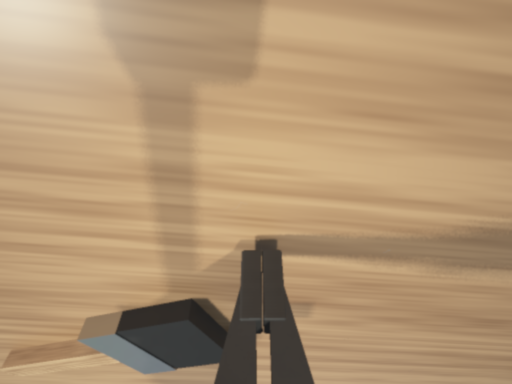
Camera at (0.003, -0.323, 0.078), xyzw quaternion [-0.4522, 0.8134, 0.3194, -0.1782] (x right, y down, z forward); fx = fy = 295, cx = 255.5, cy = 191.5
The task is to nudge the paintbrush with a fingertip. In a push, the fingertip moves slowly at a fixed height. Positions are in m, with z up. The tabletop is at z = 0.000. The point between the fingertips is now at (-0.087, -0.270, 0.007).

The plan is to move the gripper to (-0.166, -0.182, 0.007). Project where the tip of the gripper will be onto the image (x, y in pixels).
(211, 355)

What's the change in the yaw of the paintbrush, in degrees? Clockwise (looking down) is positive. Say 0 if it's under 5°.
21
